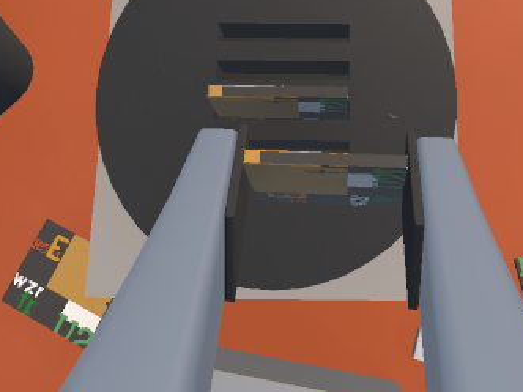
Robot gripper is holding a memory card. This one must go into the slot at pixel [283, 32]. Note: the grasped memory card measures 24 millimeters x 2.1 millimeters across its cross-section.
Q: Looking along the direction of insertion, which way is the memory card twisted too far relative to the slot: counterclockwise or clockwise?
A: clockwise
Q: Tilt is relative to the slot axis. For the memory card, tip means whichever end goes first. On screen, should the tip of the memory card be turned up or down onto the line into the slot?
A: up
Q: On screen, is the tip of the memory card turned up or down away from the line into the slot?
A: down
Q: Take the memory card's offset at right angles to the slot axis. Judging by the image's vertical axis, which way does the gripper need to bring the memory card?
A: Up
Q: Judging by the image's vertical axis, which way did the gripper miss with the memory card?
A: Down
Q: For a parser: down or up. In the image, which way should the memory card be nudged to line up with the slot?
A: up
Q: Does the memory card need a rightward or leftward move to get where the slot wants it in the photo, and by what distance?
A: Leftward, 8.4 mm
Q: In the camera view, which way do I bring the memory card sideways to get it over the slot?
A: To the left
